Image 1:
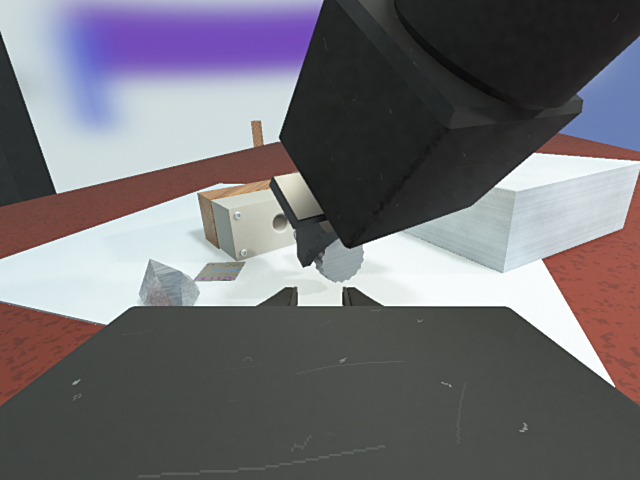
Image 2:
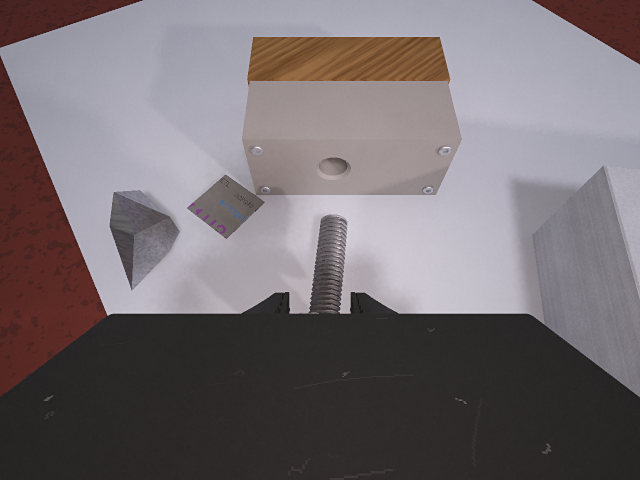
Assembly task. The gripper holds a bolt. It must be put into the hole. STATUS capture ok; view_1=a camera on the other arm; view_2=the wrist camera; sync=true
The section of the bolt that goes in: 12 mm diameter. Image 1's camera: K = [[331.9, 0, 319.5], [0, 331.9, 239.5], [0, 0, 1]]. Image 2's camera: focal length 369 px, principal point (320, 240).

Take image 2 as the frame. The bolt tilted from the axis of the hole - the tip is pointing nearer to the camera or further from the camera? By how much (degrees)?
Further, 1°
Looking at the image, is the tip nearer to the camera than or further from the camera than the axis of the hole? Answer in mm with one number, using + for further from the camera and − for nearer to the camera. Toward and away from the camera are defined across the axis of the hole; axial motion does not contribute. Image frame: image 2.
+1.0
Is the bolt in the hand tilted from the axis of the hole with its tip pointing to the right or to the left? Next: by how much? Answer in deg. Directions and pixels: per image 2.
Right, 6°
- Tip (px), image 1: (300, 233)
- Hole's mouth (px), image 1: (281, 223)
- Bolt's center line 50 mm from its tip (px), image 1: (339, 256)
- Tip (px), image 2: (334, 221)
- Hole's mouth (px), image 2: (333, 169)
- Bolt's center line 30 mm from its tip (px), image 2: (327, 286)
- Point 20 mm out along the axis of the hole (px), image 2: (334, 205)
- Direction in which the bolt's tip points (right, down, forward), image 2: [0.11, -0.87, 0.48]
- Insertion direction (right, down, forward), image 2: [0.00, -0.88, 0.48]
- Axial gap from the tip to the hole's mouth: 27.5 mm
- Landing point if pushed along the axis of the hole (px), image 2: (333, 170)
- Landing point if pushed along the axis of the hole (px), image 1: (281, 224)
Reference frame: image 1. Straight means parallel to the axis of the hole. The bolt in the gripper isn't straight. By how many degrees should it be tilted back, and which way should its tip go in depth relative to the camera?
5°, tip toward the camera
